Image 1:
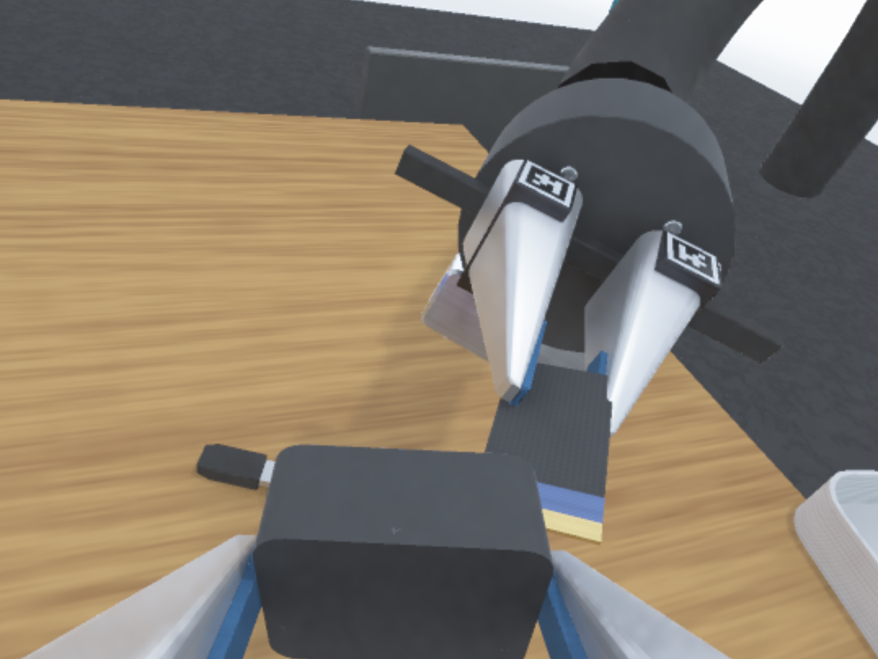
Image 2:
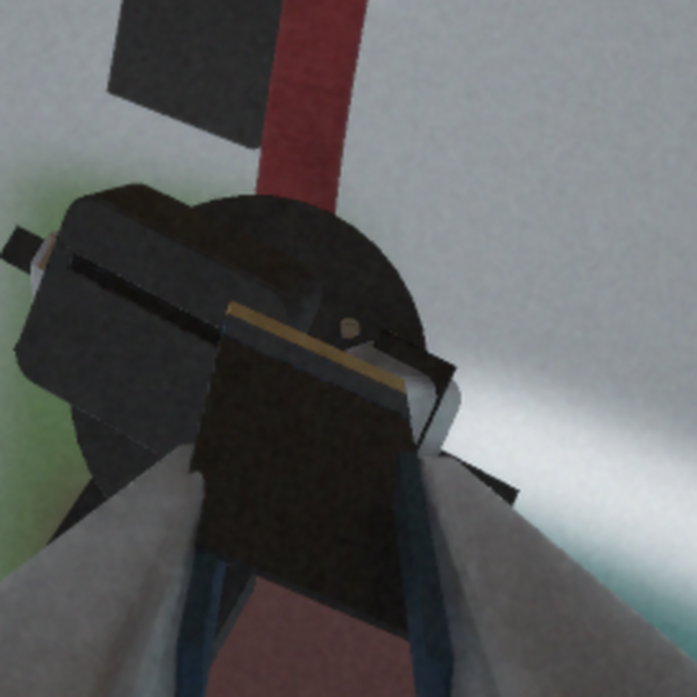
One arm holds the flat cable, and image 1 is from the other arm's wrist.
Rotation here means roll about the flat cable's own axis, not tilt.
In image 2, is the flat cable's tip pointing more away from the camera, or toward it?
away
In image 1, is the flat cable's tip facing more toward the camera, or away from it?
toward
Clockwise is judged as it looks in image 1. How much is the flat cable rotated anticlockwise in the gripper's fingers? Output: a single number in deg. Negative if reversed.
23
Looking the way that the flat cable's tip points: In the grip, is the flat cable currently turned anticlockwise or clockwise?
clockwise
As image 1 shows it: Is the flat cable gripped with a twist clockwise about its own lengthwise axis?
no
